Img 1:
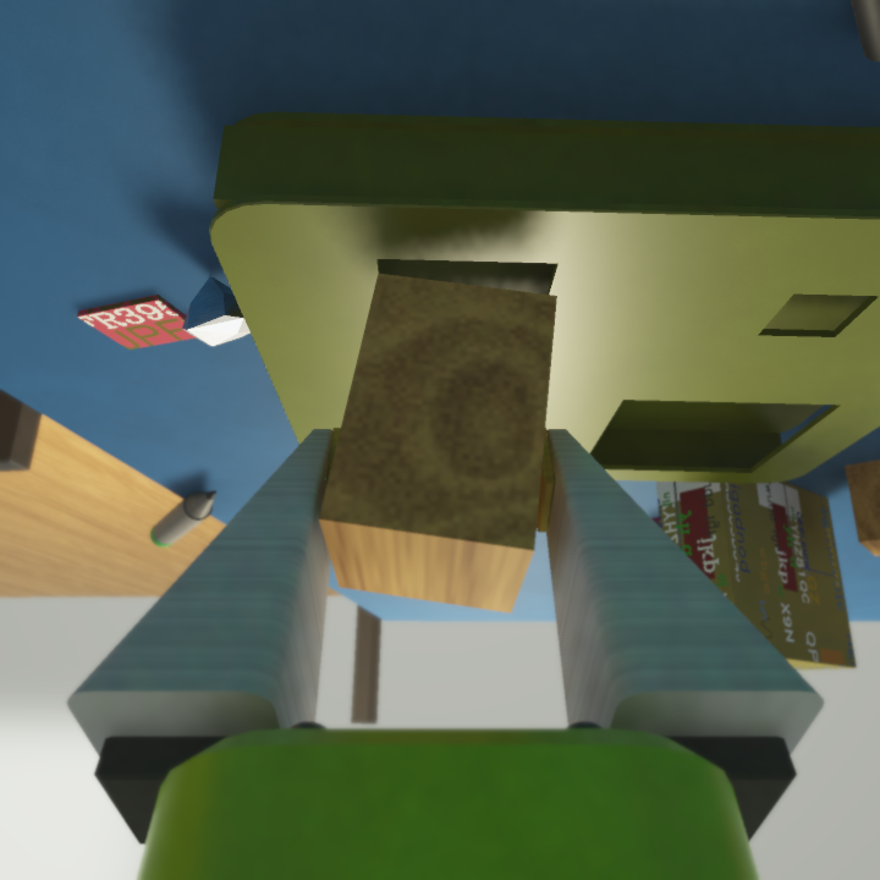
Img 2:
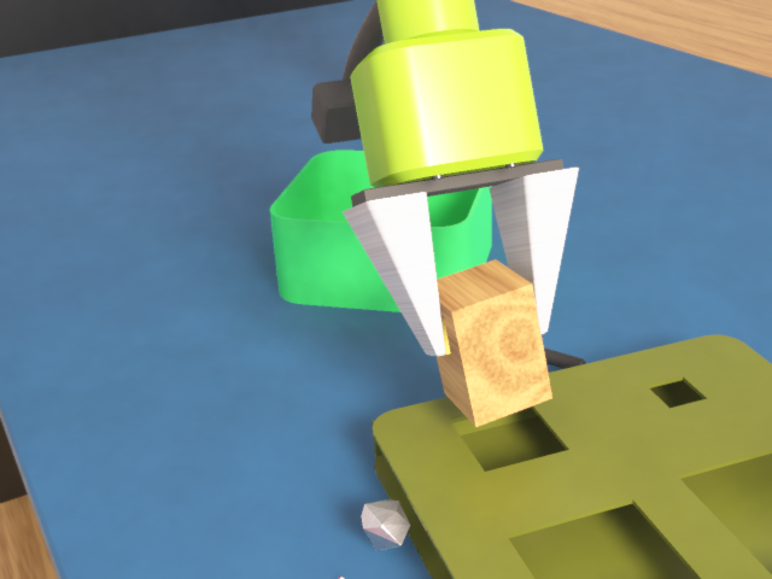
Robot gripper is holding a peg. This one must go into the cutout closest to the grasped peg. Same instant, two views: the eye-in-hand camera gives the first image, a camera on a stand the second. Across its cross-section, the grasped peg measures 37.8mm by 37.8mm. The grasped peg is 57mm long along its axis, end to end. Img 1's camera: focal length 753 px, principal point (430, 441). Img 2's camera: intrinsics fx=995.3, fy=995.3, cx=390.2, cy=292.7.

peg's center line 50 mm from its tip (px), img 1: (430, 539)
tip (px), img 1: (462, 338)
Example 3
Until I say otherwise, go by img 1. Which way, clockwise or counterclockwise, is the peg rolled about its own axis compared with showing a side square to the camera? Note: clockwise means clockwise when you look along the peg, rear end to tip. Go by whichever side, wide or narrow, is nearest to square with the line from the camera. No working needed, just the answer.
counterclockwise
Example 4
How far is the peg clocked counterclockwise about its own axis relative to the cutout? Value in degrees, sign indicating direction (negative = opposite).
1
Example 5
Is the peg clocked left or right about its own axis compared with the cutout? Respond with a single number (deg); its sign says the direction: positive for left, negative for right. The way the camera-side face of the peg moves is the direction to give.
1
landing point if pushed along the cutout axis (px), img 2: (496, 421)
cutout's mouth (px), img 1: (462, 308)
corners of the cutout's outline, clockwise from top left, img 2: (449, 420), (528, 400), (569, 449), (484, 471)
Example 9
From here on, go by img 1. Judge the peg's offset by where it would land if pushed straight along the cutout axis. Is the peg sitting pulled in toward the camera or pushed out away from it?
Pulled in toward the camera, 11.1 mm.
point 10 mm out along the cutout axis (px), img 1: (462, 343)
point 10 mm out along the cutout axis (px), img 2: (508, 416)
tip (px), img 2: (497, 395)
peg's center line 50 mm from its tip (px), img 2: (477, 298)
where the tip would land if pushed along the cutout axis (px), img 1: (462, 284)
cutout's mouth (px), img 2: (507, 434)
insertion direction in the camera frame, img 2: [0.04, 0.88, 0.48]
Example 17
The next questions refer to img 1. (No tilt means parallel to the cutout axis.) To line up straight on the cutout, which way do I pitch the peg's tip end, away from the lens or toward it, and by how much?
Toward the lens, 9°
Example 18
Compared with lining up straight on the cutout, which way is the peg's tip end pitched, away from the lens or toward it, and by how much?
Away from the lens, 9°
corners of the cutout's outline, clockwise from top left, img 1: (376, 258), (558, 263), (533, 348), (384, 344)
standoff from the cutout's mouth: 1.47 cm
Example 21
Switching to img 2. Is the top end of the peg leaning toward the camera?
No
